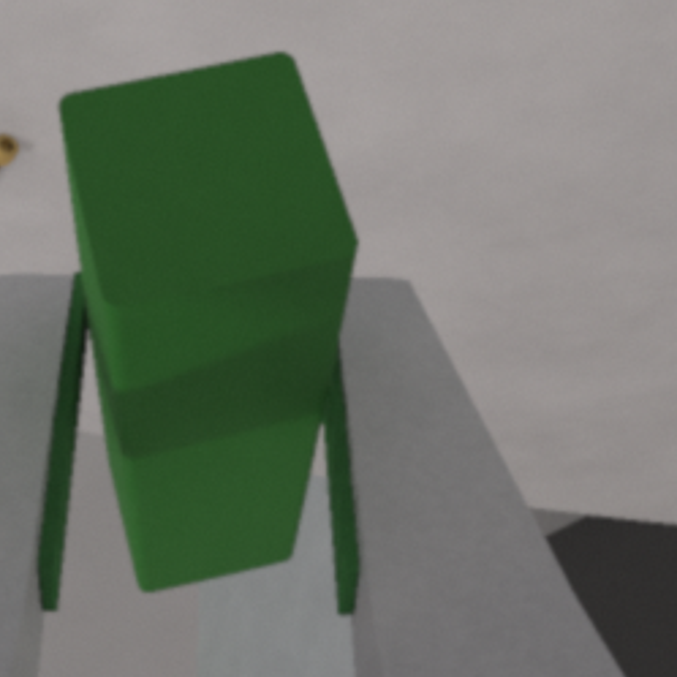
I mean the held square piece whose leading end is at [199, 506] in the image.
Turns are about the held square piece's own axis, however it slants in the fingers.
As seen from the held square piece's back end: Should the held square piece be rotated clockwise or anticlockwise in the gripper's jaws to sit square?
clockwise
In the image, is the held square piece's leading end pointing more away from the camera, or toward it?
away
